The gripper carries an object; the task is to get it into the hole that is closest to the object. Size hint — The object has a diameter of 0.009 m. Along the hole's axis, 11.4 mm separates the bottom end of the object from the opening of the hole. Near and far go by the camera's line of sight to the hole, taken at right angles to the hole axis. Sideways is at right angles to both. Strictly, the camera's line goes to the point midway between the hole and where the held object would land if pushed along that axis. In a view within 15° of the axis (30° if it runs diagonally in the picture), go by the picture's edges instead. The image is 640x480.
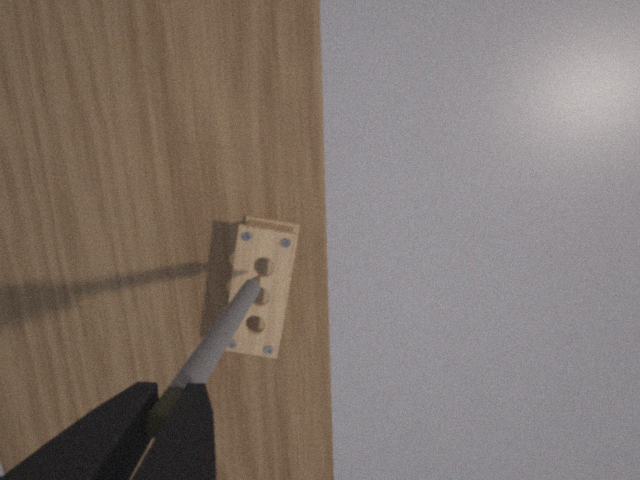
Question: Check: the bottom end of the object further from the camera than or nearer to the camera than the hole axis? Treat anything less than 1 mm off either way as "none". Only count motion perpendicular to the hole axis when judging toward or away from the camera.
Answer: none
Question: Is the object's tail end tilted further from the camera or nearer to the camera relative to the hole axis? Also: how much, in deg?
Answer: 2 degrees further
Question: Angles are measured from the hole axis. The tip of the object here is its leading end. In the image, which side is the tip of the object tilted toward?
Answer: Right
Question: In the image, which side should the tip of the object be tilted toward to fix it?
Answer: Left
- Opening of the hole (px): [263, 267]
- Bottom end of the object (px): [260, 274]
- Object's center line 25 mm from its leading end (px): [248, 291]
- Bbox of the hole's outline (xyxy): [253, 257, 273, 277]
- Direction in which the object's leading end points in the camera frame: [0.08, -0.25, 0.97]
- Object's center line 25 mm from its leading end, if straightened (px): [252, 291]
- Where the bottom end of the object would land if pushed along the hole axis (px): [262, 268]
